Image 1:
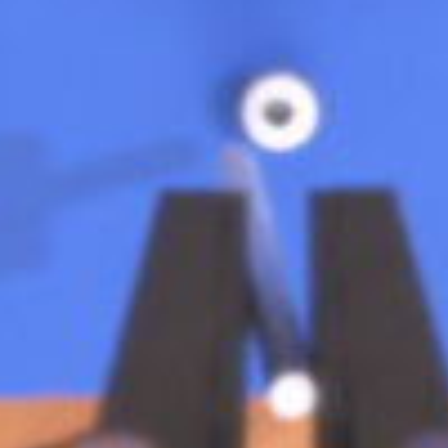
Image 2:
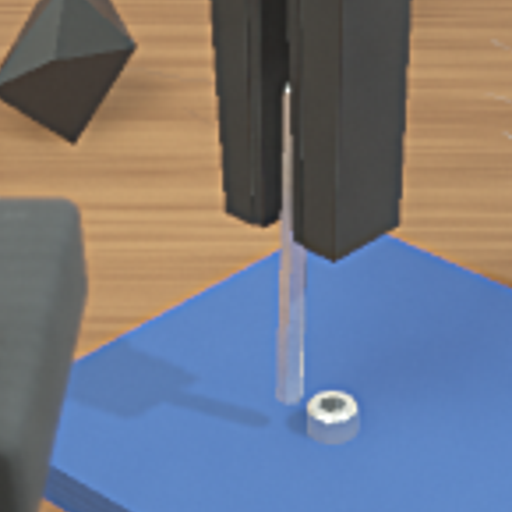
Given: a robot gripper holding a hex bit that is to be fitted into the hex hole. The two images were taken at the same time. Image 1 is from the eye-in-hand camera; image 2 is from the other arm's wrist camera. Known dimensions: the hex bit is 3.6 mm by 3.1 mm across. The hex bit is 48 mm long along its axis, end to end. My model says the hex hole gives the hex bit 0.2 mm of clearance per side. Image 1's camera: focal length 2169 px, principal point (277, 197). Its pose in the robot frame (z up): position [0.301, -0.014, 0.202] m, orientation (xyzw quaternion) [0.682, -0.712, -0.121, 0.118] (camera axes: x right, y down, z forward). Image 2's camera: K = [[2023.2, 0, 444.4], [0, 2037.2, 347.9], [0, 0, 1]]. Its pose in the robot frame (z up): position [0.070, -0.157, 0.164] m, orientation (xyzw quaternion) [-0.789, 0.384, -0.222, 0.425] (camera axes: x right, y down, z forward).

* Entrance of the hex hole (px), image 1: (279, 113)
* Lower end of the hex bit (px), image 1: (234, 159)
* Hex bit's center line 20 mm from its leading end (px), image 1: (255, 244)
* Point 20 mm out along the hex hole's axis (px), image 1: (280, 184)
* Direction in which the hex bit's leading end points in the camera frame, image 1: [-0.11, -0.37, 0.92]
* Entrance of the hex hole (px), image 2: (332, 404)
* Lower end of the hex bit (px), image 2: (289, 397)
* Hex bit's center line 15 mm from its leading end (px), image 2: (292, 308)
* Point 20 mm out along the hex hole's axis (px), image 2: (331, 275)
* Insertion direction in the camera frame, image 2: [-0.02, 0.84, 0.54]
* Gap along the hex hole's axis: 1.2 mm
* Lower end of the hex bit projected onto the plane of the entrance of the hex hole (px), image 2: (289, 405)
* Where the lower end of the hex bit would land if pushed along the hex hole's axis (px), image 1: (234, 155)
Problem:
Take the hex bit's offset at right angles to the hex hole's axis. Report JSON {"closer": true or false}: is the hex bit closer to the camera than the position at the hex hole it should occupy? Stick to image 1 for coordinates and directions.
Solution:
{"closer": false}
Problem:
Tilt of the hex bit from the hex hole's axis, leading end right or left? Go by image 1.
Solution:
Left
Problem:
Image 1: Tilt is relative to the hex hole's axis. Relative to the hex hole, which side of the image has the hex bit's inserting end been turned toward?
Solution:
Left
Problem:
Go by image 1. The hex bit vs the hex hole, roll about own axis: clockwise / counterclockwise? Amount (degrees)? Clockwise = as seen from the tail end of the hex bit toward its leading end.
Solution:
Unclear from this view: probably between 14° clockwise and 15° counterclockwise. A closer look or another angle would help.
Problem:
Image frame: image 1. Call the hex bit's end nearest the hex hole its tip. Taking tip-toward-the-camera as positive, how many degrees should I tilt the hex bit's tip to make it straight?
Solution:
-2 degrees
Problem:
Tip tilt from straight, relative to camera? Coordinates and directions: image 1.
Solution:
2° toward the camera.
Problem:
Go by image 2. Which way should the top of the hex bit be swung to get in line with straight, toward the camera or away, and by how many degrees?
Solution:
Away from the camera, 6°
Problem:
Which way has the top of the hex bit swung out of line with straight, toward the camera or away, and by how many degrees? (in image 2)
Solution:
Toward the camera, 6°
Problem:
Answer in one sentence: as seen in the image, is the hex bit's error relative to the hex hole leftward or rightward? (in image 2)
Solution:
Its error is leftward.
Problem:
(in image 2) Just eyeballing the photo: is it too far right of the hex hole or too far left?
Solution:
It's too far left.
